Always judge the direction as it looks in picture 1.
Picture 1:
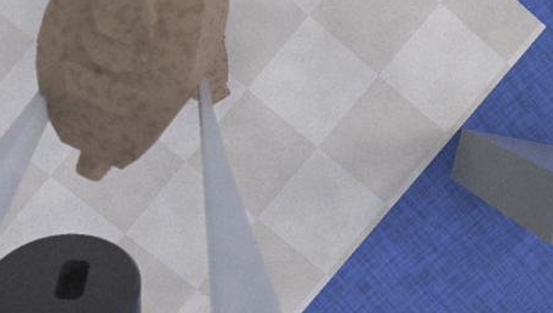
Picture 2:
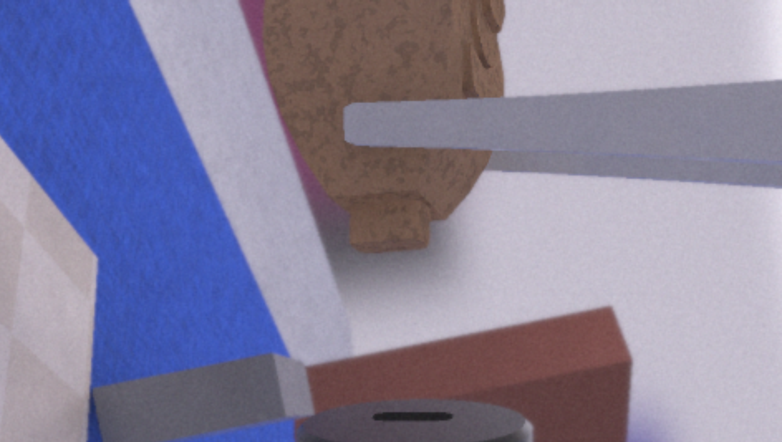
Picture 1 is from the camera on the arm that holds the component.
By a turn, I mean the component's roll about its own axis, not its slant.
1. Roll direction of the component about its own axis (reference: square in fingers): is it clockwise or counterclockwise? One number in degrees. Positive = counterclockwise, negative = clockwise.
-16
